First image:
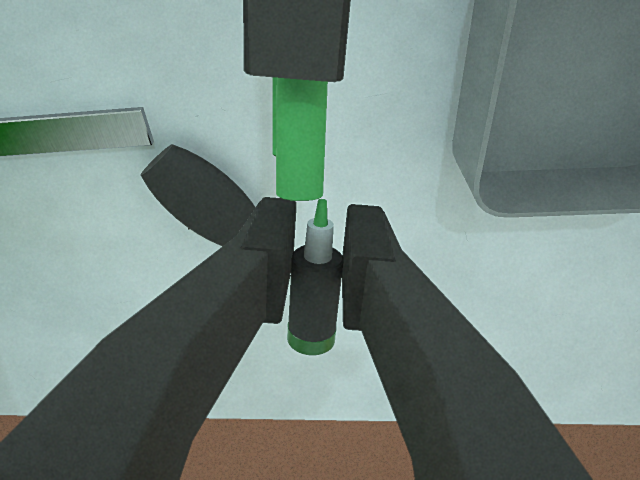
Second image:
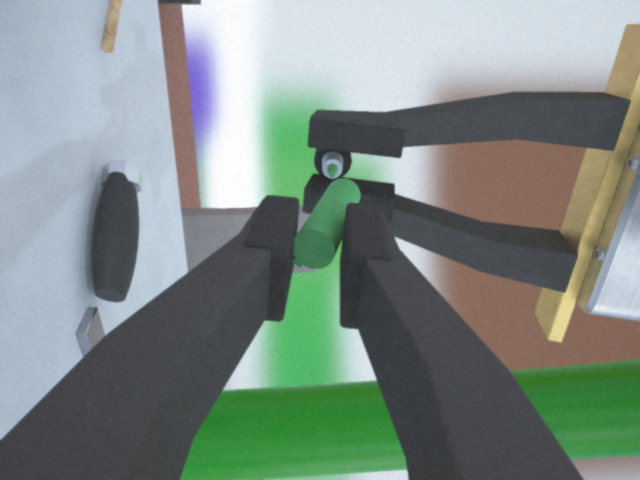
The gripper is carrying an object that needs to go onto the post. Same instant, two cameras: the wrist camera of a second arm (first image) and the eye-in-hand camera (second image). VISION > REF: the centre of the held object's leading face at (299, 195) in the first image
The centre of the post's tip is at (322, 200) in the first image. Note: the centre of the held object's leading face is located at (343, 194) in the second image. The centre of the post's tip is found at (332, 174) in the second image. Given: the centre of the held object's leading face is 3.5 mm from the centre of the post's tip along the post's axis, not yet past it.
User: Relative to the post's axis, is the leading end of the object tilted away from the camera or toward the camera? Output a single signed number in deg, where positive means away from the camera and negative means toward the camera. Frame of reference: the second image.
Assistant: -1
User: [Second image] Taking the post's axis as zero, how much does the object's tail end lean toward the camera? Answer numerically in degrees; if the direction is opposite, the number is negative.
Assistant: -1
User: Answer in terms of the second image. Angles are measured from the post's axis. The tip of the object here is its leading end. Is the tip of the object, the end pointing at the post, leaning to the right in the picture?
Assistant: Yes
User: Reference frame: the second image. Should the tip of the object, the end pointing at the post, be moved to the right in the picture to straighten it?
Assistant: No
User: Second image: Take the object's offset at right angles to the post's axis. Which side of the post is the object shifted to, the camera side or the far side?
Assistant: The far side, 6.6 mm.
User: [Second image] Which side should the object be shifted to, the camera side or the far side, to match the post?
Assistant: The camera side, 6.6 mm.
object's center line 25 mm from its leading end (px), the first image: (301, 97)
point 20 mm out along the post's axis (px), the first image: (328, 130)
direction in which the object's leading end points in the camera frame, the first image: [-0.04, 0.94, 0.33]
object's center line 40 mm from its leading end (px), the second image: (319, 239)
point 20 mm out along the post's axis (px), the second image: (331, 191)
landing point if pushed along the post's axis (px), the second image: (343, 191)
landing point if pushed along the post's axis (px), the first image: (298, 206)
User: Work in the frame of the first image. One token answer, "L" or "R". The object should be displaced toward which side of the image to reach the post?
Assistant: R
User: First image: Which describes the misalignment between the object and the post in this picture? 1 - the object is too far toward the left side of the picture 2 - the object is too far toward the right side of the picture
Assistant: 1
